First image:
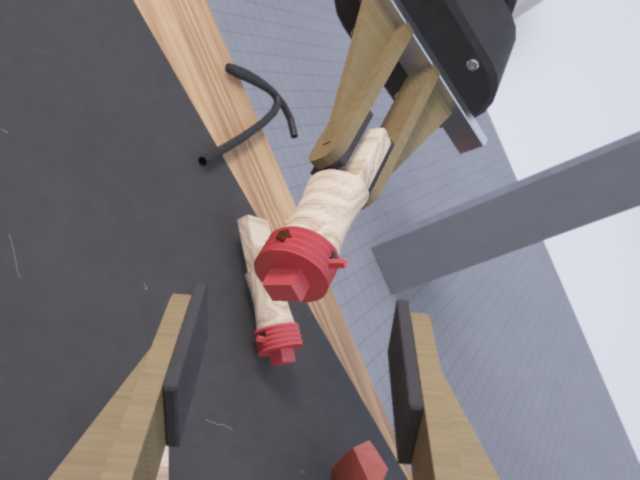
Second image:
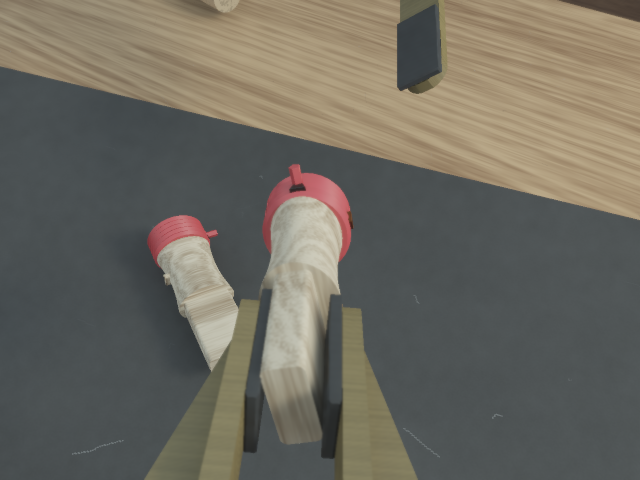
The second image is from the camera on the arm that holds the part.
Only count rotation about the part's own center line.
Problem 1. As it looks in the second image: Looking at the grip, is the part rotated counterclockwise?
yes
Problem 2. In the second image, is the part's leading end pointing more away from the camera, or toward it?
away
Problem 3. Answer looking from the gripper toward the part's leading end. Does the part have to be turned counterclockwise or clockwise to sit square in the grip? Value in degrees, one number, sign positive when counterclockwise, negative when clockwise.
-15
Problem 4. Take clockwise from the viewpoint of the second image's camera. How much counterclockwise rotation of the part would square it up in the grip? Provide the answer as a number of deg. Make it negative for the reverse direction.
-15
